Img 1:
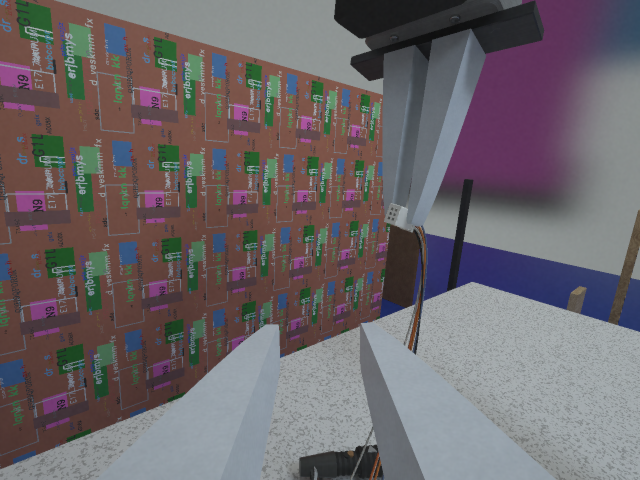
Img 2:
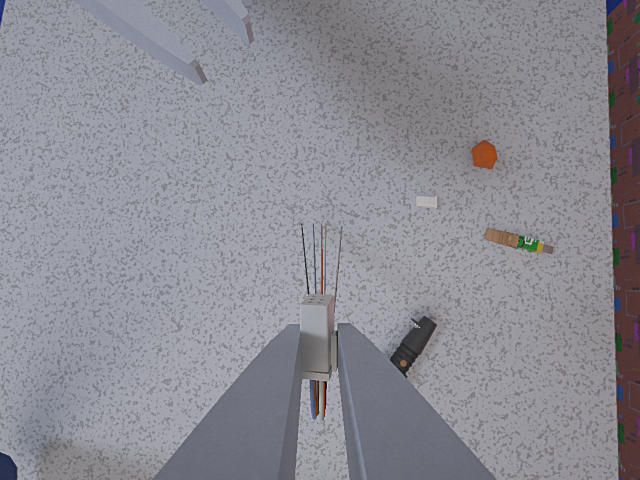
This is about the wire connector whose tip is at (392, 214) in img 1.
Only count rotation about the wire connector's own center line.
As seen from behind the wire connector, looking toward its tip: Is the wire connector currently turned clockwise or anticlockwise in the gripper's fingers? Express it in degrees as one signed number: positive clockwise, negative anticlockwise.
-11.8
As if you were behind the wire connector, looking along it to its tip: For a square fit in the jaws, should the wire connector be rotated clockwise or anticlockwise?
Clockwise
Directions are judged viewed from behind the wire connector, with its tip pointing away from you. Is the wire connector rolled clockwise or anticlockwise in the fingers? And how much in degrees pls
Anticlockwise, 11.8 deg
